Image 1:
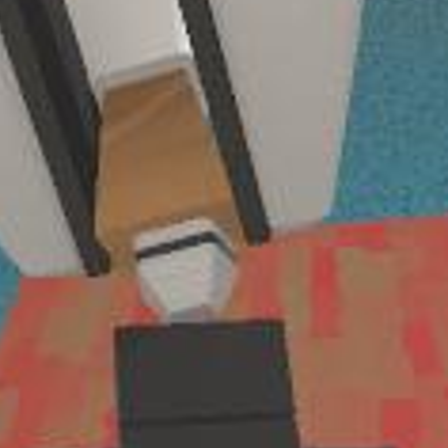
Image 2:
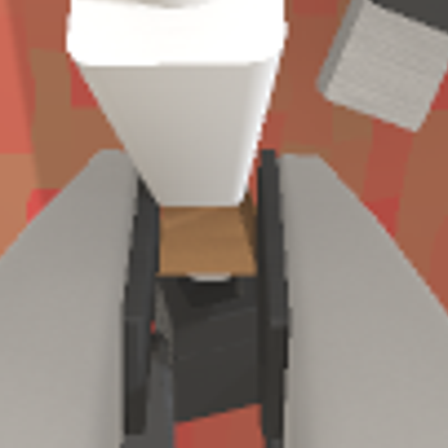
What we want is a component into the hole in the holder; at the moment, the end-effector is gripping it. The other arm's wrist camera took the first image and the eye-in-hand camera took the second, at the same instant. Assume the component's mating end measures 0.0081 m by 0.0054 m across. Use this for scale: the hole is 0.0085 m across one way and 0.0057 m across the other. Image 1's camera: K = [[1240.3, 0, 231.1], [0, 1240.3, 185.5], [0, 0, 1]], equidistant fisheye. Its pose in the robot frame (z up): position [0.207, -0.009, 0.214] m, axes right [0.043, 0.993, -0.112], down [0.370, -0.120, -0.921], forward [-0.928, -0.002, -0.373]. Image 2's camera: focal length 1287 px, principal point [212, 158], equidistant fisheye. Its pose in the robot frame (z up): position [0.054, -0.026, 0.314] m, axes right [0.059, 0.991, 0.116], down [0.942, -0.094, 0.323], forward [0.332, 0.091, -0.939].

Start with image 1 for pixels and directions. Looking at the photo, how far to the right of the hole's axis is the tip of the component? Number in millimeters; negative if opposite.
0.0
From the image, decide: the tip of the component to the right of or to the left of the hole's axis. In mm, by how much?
0.0 mm
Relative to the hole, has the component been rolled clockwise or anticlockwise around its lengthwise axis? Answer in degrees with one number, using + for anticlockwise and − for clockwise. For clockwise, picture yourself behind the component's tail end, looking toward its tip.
-16.9
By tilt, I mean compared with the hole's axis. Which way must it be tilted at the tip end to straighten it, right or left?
left
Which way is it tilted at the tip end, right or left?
right
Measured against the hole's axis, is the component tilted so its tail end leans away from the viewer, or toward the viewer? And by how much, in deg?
0.0°
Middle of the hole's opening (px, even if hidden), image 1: [195, 349]
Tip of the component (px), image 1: [192, 315]
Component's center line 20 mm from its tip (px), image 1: [156, 117]
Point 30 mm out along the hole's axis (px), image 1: [168, 54]
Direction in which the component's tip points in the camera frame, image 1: [0.18, 0.82, -0.55]
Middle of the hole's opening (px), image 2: [211, 284]
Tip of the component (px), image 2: [211, 271]
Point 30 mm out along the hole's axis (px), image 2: [216, 142]
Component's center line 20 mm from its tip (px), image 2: [201, 181]
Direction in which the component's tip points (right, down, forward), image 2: [0.06, 0.58, 0.81]
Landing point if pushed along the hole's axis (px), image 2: [211, 284]
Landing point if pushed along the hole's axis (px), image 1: [195, 349]
